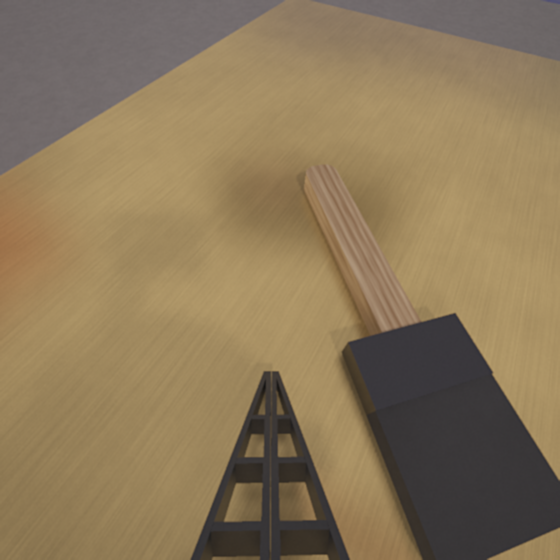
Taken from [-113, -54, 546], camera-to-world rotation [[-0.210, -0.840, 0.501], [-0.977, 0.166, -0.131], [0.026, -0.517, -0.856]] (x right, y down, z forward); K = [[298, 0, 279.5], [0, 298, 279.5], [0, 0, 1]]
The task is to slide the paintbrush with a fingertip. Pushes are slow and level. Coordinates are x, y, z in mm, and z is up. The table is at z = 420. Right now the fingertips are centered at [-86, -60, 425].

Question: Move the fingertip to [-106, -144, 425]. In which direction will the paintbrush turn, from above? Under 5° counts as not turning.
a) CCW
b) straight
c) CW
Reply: a
